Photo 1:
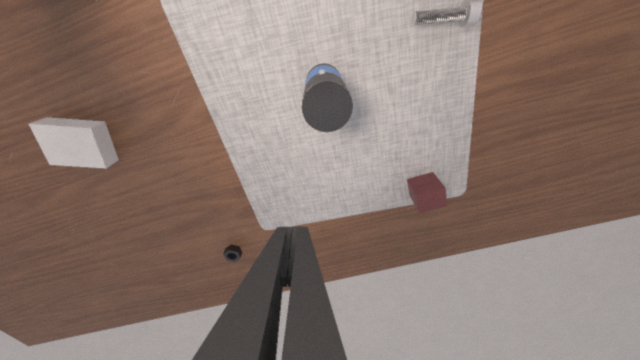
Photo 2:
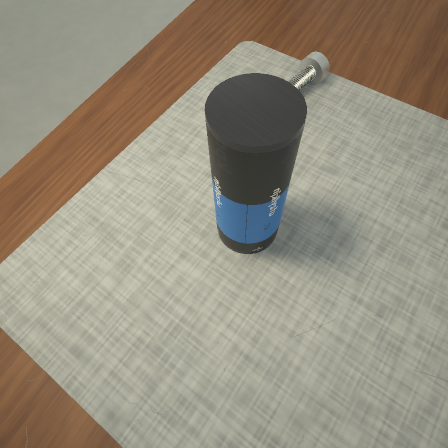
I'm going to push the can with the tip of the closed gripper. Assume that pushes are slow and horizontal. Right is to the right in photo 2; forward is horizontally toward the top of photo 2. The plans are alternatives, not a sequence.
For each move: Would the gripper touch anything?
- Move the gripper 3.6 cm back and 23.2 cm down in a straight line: No.
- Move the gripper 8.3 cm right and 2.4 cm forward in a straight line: No.
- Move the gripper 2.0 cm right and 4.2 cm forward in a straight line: No.
